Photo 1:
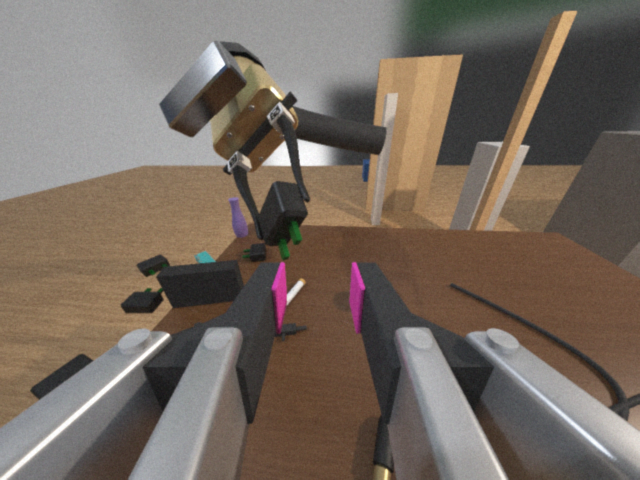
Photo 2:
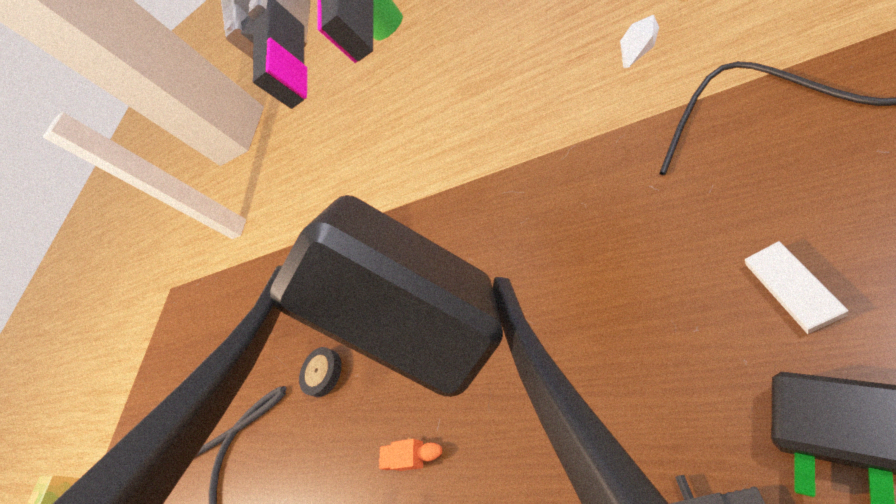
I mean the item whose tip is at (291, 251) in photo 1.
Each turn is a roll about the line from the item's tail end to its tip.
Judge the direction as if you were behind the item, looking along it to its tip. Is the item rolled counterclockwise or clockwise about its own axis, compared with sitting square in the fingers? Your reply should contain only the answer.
Clockwise

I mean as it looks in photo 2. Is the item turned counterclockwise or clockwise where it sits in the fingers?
Clockwise

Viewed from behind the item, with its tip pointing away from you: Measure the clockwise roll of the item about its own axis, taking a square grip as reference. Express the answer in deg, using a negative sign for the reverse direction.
26

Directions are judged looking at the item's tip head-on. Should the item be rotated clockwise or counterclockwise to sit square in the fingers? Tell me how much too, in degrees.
Clockwise, 26°
